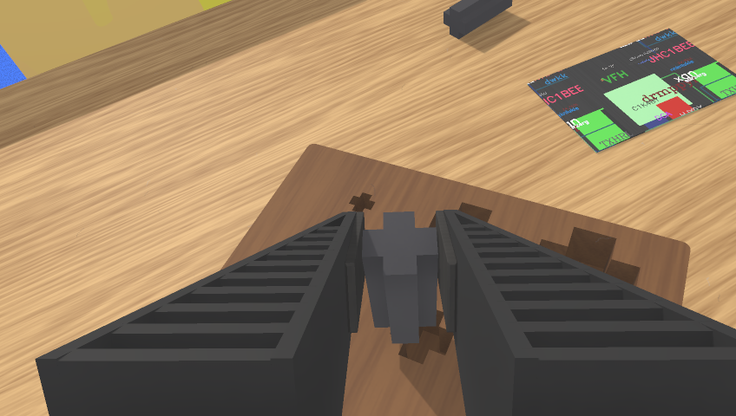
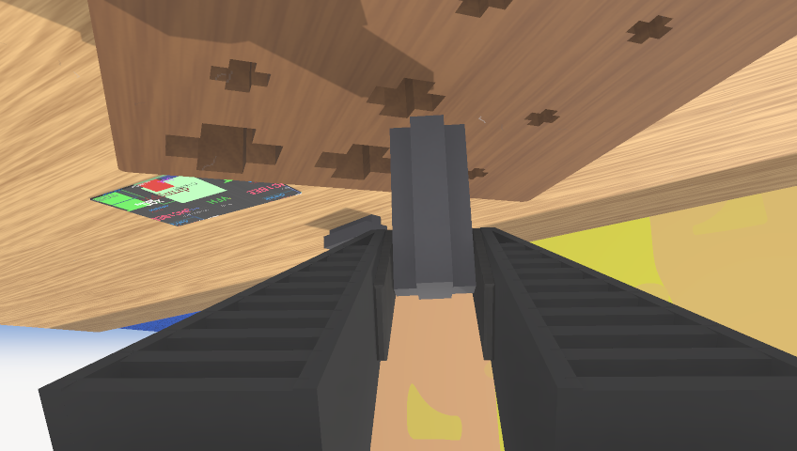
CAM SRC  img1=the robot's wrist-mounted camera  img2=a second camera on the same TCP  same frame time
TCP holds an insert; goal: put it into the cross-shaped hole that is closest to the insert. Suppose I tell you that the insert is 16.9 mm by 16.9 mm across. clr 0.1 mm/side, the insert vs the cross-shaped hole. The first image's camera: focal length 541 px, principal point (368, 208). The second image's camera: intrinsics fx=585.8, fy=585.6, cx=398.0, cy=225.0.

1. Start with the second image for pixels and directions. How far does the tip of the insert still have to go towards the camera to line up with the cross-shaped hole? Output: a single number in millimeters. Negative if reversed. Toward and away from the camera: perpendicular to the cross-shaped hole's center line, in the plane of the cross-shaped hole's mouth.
2

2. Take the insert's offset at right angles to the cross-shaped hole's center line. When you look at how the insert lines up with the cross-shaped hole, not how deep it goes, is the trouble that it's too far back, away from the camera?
Yes

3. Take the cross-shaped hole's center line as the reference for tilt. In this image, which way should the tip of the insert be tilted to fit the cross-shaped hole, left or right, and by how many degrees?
Left, 1.9 degrees

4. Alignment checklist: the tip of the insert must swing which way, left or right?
left

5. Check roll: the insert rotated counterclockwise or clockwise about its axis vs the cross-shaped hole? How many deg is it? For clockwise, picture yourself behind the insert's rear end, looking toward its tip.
24.5 degrees counterclockwise

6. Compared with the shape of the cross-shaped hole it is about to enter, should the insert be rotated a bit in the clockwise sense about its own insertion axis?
Yes
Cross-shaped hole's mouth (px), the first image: (421, 333)
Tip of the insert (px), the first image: (404, 314)
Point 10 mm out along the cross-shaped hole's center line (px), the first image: (420, 317)
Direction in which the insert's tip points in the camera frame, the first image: [0.09, 0.60, 0.79]
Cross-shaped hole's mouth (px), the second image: (405, 99)
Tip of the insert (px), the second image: (427, 133)
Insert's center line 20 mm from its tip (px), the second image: (431, 215)
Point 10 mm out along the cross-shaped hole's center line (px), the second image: (408, 138)
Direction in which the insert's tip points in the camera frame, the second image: [-0.03, -0.95, 0.31]
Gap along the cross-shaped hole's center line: 8 mm
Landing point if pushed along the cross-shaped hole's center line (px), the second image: (424, 101)
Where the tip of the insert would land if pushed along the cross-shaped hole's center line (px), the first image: (406, 327)
